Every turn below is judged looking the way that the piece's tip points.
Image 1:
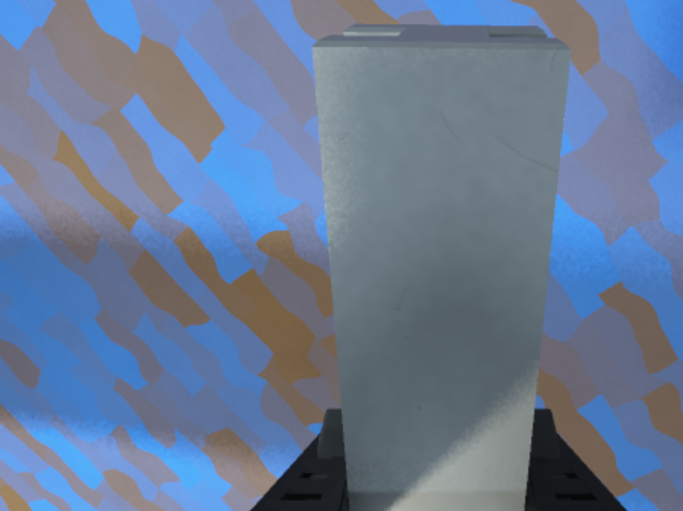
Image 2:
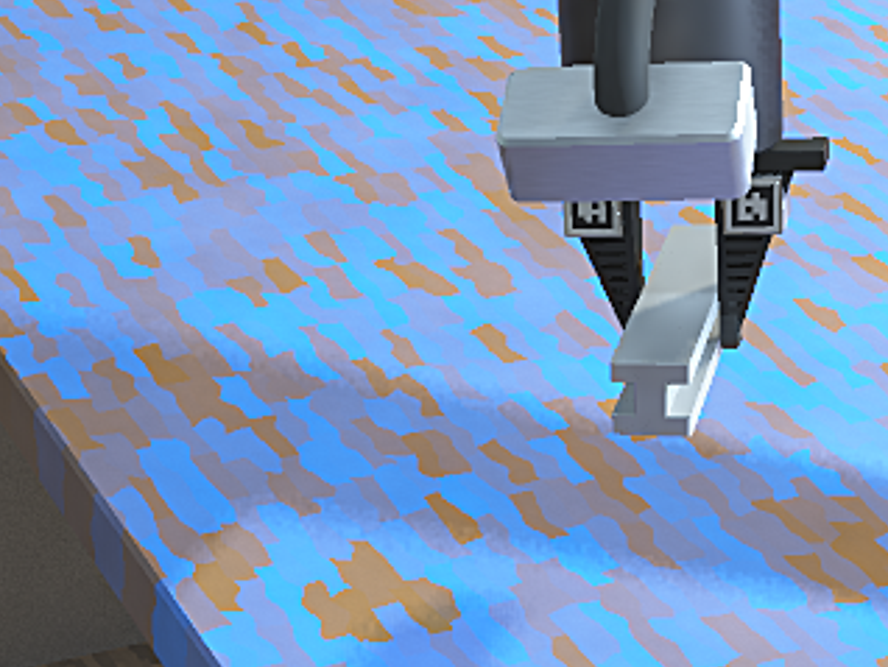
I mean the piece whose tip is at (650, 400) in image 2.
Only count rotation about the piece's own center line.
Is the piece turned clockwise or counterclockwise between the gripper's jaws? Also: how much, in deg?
Counterclockwise, 2 degrees

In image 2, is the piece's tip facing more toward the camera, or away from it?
Toward
